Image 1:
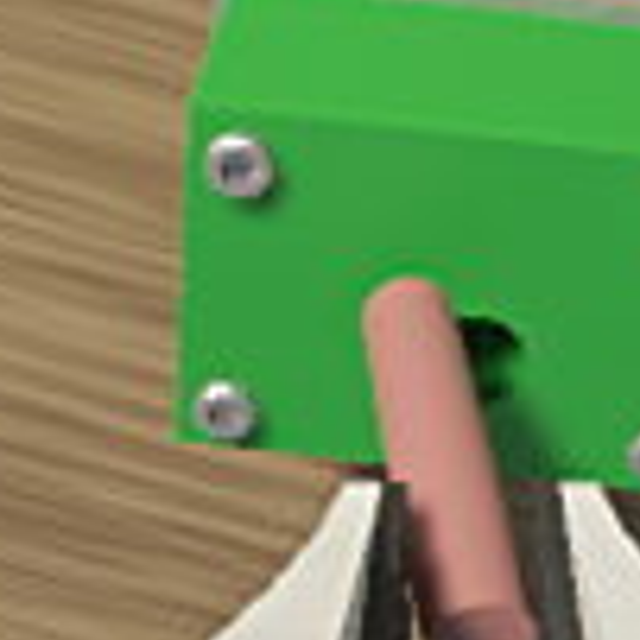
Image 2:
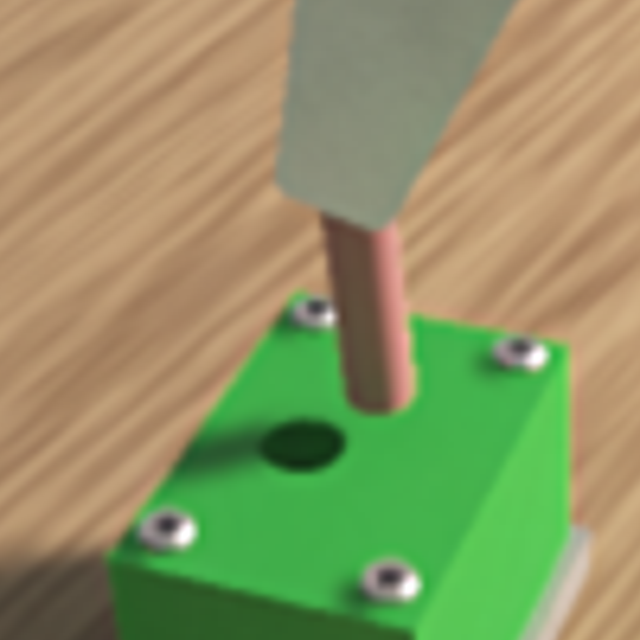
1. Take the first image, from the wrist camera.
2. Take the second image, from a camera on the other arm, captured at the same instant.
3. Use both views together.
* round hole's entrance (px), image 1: (473, 361)
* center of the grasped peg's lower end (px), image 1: (408, 318)
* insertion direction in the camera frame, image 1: [0.00, -0.57, 0.82]
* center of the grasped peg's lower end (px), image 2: (378, 390)
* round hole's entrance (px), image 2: (303, 445)
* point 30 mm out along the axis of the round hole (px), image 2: (285, 251)
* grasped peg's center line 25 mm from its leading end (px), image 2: (361, 246)
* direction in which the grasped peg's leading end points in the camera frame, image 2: [0.07, 0.68, 0.73]
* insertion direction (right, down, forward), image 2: [0.04, 0.78, 0.62]
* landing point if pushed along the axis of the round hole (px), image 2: (380, 422)
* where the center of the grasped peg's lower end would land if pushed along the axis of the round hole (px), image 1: (410, 291)

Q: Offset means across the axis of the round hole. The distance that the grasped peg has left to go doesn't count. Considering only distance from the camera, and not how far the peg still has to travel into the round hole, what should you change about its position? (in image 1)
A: Move it farther from the camera

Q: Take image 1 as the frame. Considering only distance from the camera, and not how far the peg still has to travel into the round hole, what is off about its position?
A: It is too close to the camera

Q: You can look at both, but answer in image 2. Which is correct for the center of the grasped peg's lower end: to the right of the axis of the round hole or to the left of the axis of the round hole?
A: right

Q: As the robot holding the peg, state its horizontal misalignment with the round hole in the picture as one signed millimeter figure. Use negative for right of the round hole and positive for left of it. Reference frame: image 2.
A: -10 mm

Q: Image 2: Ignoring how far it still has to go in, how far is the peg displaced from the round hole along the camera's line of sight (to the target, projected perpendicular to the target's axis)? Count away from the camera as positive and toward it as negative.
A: +3 mm

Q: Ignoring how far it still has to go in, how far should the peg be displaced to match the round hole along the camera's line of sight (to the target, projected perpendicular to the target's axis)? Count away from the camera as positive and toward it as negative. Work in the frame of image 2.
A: -3 mm
